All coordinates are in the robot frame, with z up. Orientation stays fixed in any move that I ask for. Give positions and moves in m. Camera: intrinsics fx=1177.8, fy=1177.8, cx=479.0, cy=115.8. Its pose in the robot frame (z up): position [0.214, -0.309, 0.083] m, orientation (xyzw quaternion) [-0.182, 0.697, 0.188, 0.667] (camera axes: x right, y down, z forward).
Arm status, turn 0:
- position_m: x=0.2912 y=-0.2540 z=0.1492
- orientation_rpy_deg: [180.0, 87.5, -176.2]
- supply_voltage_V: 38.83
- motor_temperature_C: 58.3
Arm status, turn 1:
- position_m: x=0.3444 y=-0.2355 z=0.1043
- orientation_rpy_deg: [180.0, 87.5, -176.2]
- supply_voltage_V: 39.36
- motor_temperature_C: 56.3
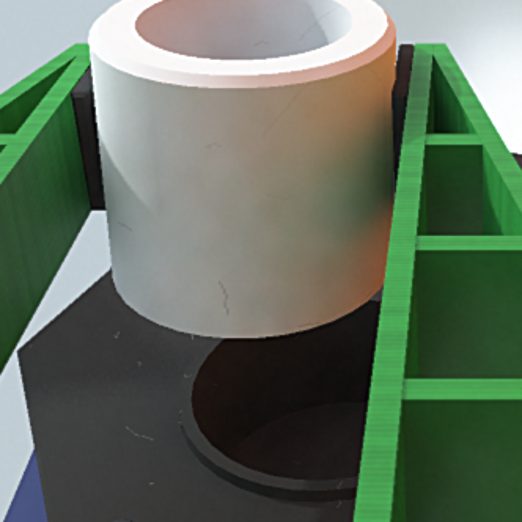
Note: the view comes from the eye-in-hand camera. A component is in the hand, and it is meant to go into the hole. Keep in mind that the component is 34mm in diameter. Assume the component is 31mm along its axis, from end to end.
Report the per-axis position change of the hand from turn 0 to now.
x=0.0532 y=0.0185 z=-0.0449
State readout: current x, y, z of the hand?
x=0.3444 y=-0.2355 z=0.1043
